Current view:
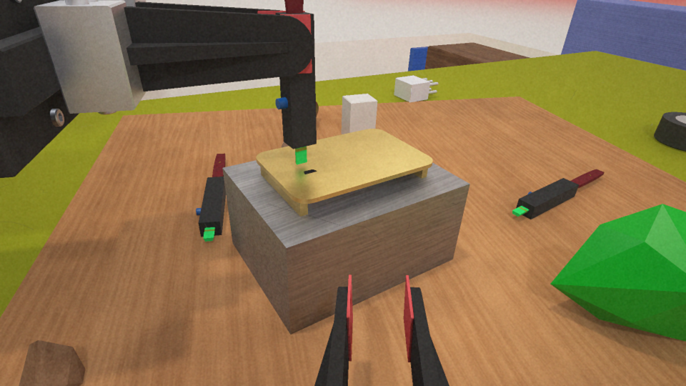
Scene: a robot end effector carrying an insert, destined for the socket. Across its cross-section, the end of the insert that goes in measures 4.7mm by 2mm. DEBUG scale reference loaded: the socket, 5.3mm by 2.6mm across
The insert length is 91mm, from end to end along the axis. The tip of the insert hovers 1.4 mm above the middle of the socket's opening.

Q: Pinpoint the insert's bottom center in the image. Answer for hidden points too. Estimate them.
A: x=300, y=162
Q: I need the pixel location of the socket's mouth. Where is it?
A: x=309, y=171
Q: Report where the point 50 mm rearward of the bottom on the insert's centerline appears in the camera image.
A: x=295, y=24
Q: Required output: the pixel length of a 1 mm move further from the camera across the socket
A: 1.2
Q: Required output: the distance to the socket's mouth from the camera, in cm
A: 15.5 cm
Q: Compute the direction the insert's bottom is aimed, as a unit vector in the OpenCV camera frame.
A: [-0.01, 0.87, 0.50]
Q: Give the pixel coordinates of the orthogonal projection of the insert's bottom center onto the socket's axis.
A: x=309, y=168
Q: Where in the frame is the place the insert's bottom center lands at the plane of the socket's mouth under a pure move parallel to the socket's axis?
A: x=300, y=165
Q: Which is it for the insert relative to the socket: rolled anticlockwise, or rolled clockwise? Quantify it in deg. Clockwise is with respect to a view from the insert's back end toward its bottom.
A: Hard to tell from this view: somewhere between 19.0° clockwise and 20.0° anticlockwise. A closer look or another angle would help.
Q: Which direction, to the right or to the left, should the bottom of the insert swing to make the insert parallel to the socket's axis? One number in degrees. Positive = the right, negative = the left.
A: -1.0
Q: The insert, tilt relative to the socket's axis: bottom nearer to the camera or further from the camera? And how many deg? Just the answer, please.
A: nearer, 1.4°
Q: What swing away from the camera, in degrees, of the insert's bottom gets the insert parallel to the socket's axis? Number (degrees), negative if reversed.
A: +1.4
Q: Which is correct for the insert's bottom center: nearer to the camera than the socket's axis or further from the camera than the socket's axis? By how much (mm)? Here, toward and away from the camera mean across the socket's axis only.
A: further, 5 mm
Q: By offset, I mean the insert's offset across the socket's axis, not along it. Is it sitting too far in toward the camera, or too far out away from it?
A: Too far out away from it
